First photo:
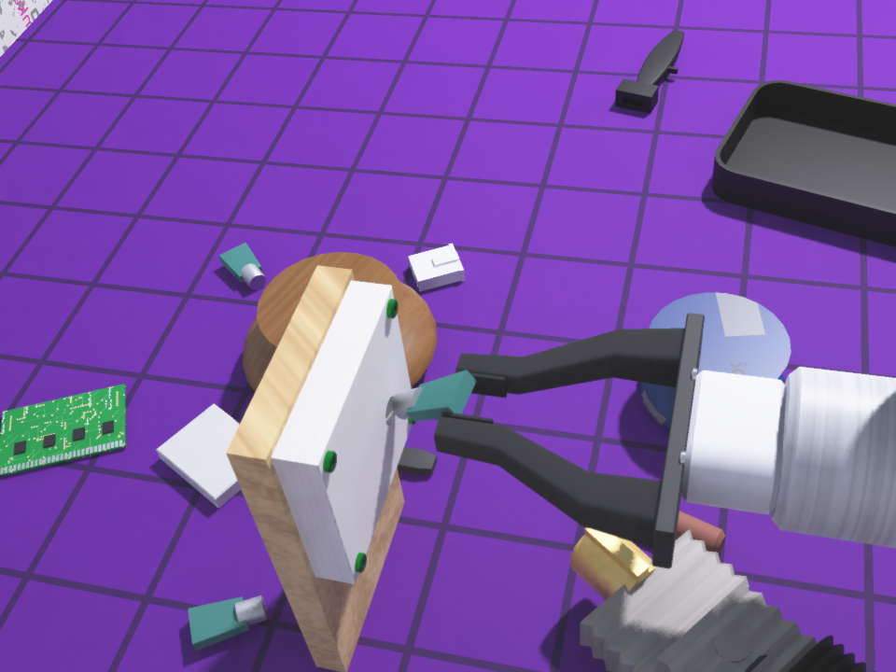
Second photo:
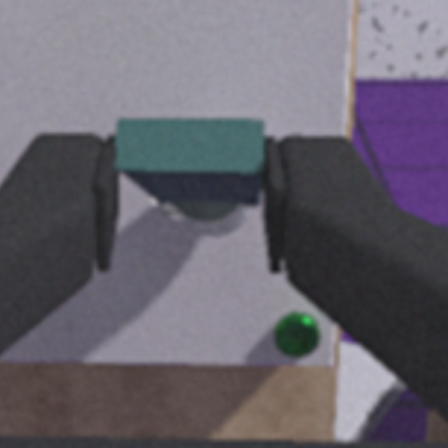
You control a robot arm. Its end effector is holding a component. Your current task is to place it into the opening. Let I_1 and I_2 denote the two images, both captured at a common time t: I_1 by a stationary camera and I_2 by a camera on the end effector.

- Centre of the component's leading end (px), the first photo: (401, 405)
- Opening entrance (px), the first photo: (390, 410)
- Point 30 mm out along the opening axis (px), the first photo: (472, 423)
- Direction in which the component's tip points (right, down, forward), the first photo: [-0.72, 0.18, 0.67]
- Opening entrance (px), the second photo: (185, 183)
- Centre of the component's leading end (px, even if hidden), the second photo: (215, 200)
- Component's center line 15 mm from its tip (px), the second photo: (203, 175)
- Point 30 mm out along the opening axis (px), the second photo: (182, 275)
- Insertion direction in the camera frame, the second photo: [0.03, -0.35, 0.93]
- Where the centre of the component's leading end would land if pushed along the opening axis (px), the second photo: (215, 193)
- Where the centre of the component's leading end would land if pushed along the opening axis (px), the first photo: (394, 404)
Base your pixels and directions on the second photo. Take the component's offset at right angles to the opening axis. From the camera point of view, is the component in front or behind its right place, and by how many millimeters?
Behind, 1.4 mm
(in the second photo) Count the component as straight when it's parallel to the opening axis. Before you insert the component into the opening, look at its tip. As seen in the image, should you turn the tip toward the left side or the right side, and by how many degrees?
The left side, 6 degrees
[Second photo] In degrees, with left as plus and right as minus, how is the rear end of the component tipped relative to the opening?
+6°
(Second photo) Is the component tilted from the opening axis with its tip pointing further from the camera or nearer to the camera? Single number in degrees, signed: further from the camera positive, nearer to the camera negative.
+33
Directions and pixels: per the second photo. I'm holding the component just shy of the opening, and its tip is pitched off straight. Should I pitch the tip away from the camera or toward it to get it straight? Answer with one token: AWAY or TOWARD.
TOWARD
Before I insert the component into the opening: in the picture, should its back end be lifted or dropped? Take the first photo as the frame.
Dropped
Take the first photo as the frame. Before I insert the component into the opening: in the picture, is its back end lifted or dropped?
Lifted
